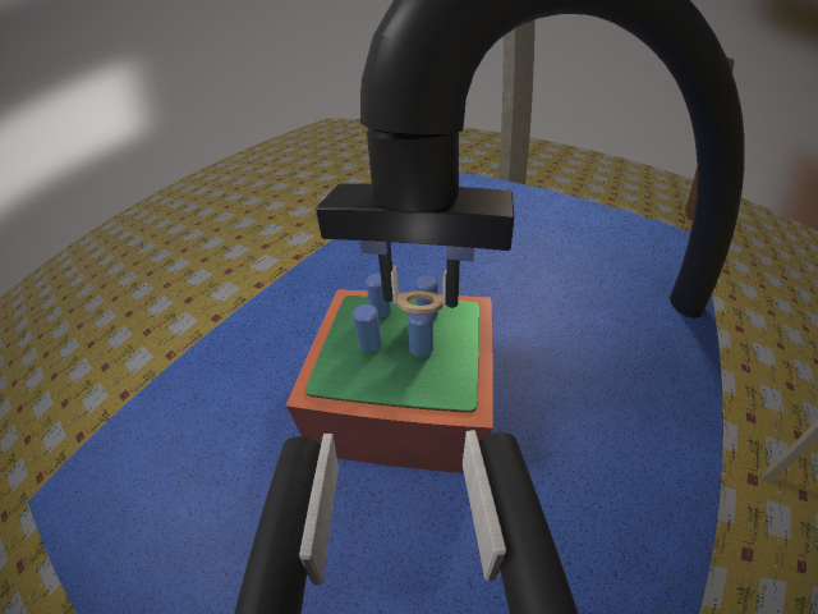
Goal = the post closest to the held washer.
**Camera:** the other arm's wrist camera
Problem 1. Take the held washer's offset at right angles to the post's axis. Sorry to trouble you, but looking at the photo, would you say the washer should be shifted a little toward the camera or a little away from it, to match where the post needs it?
toward

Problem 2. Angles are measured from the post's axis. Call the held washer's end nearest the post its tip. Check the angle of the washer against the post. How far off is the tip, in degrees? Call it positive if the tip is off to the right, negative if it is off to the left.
-3°

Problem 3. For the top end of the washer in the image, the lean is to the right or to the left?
right

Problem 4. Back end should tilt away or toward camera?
toward
